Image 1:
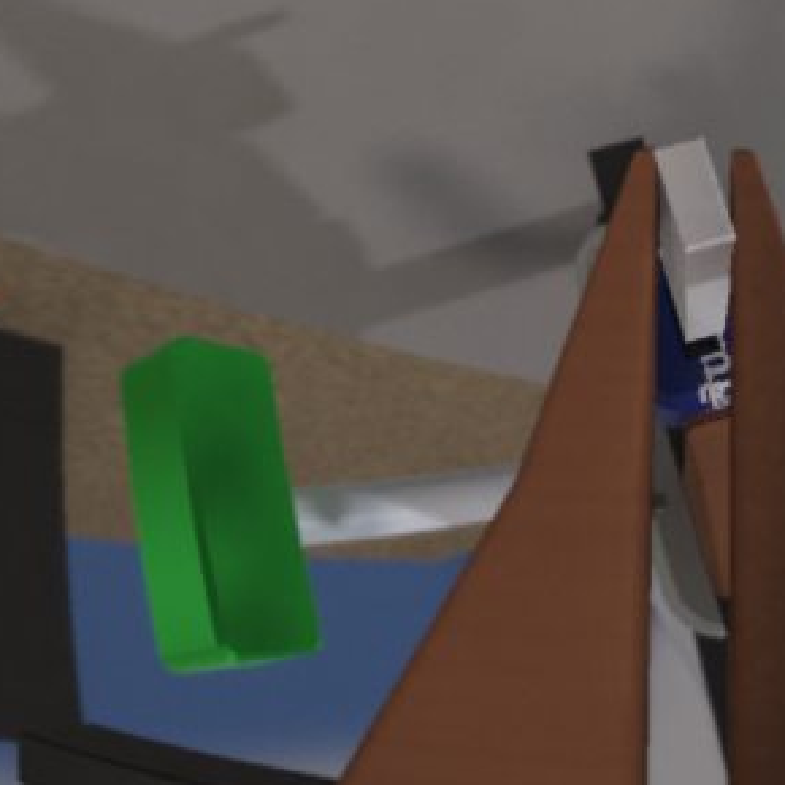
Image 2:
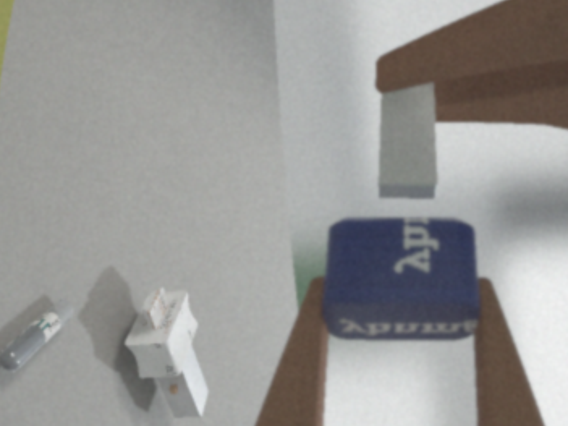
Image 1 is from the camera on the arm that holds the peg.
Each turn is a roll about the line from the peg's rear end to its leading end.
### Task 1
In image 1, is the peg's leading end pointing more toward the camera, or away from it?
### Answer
away
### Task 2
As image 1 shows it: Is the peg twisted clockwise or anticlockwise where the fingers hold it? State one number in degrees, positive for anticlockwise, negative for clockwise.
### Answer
17
